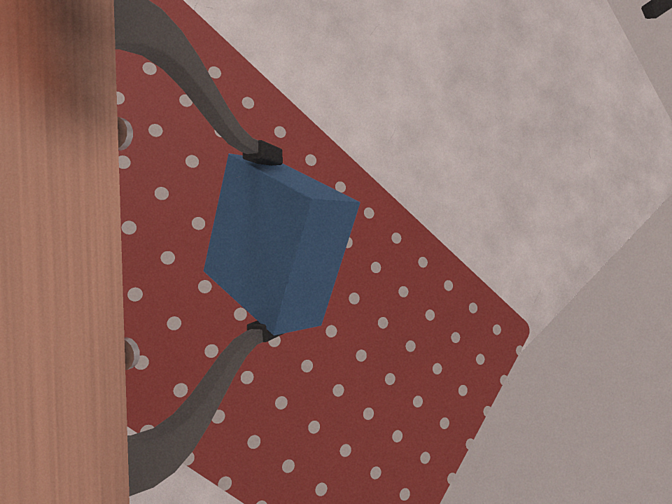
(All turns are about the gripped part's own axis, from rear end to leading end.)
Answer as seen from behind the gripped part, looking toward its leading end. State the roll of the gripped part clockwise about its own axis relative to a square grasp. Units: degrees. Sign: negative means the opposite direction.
24

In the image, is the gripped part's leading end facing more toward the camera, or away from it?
away
